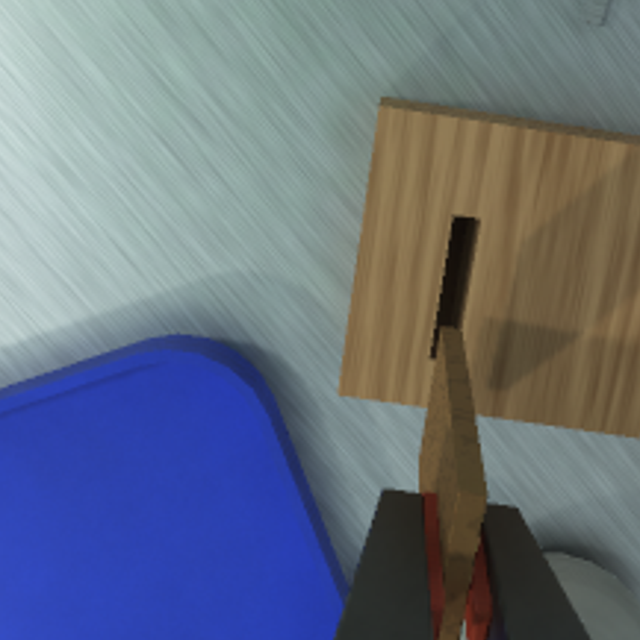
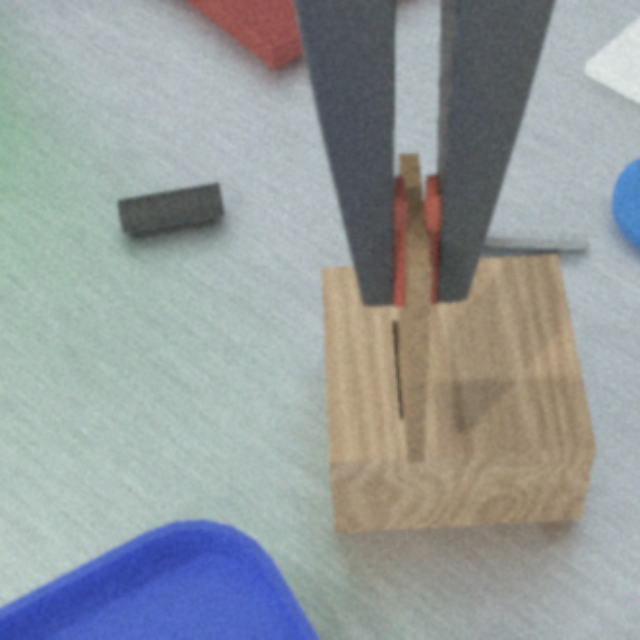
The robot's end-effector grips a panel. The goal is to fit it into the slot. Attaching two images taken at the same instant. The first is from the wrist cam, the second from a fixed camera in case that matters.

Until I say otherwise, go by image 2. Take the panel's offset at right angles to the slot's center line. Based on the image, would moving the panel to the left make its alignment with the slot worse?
No

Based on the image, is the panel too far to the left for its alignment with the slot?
No

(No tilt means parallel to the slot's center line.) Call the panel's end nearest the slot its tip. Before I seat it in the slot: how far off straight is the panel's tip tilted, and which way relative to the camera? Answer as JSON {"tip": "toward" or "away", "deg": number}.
{"tip": "away", "deg": 3}

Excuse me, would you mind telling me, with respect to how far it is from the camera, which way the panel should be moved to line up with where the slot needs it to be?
Farther from the camera

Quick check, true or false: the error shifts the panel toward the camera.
True

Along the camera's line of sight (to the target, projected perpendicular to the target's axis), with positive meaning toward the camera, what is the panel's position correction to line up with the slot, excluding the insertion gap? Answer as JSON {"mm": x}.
{"mm": -17}
